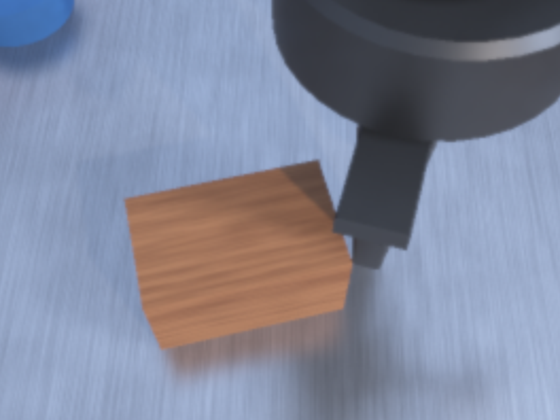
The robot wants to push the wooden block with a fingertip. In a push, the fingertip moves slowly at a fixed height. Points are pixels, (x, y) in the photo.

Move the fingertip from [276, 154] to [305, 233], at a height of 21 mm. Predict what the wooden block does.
It slides, and turns clockwise by about 35° (seen from above).
